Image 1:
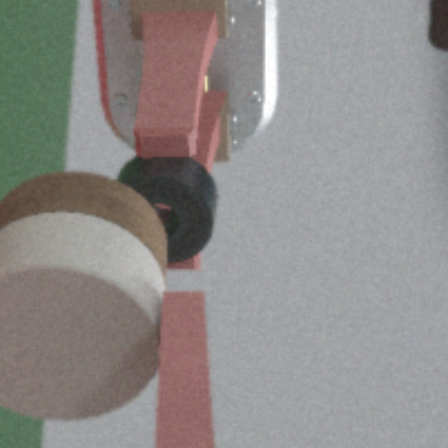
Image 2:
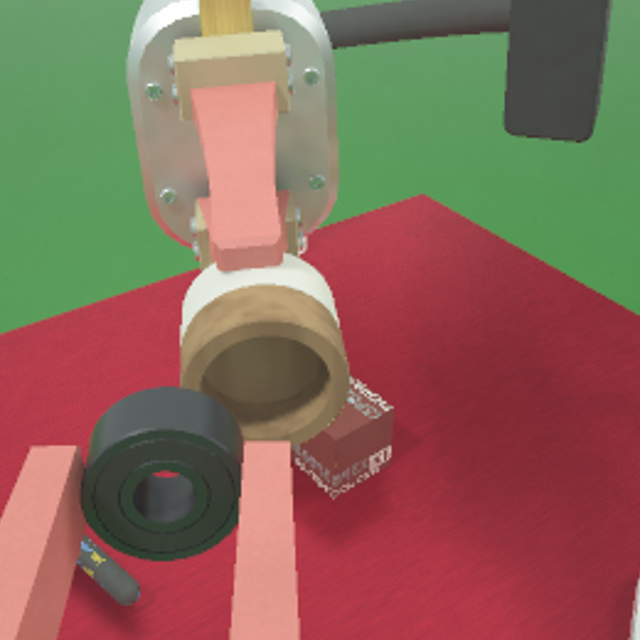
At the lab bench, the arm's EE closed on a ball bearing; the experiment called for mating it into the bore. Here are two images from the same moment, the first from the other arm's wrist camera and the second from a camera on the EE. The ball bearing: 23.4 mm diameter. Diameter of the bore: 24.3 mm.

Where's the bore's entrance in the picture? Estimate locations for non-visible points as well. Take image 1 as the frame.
(77, 245)

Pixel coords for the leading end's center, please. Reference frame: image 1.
(159, 220)

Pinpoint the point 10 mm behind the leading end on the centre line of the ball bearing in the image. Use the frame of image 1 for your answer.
(166, 193)

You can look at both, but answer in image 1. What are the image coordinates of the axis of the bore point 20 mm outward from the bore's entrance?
(90, 179)

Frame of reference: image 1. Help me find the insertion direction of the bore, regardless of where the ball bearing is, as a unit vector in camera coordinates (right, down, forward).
[0.00, 0.46, -0.89]

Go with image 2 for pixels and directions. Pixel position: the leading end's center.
(167, 453)

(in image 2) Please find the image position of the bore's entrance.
(266, 389)

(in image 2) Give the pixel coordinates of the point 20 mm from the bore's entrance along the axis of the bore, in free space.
(274, 467)

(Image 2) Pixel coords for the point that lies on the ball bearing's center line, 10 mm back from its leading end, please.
(164, 497)

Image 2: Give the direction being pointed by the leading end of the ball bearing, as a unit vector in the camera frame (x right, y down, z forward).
[-0.10, -0.38, 0.92]

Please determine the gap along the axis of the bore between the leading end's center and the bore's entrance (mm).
27.4

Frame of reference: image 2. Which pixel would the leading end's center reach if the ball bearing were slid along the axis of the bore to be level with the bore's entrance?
(171, 342)

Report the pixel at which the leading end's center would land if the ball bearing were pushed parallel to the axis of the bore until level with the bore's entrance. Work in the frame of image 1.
(153, 313)

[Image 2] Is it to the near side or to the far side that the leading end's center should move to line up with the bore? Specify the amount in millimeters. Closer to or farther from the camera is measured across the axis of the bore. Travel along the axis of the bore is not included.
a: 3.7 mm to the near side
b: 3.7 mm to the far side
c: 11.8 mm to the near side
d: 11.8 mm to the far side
d

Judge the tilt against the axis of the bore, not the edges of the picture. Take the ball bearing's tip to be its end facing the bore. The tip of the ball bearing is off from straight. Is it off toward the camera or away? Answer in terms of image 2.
away
